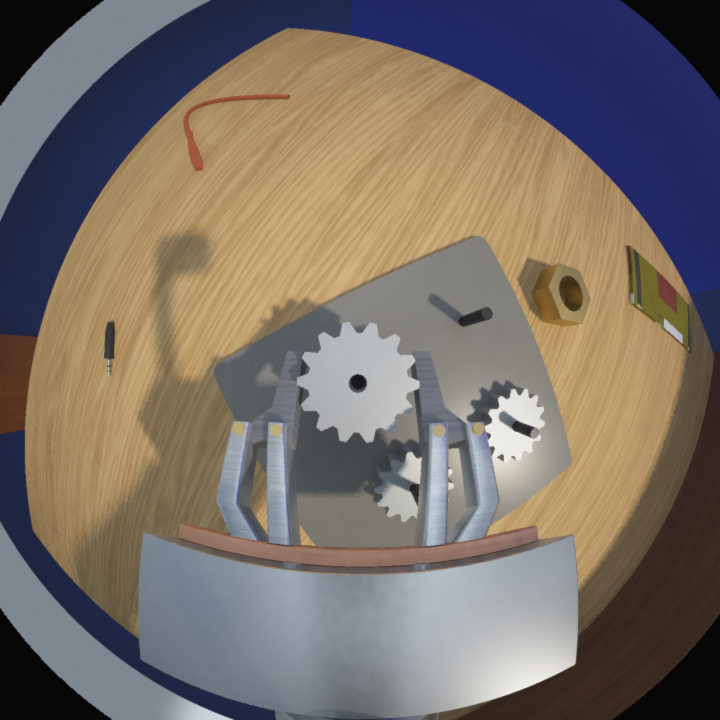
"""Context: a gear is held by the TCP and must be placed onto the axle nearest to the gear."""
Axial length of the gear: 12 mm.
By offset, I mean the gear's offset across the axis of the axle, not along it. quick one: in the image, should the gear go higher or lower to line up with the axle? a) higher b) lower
b
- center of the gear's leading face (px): (358, 381)
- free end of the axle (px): (358, 382)
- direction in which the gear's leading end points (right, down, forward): [0.00, 0.01, 1.00]
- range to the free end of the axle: 12.2 cm

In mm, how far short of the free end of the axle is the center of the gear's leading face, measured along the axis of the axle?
Hard to tell when looking along the axis: about 3 to 17 mm. A side view would settle it.
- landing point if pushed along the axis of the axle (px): (357, 379)
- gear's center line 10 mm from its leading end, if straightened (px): (359, 383)
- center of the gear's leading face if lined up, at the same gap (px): (359, 383)
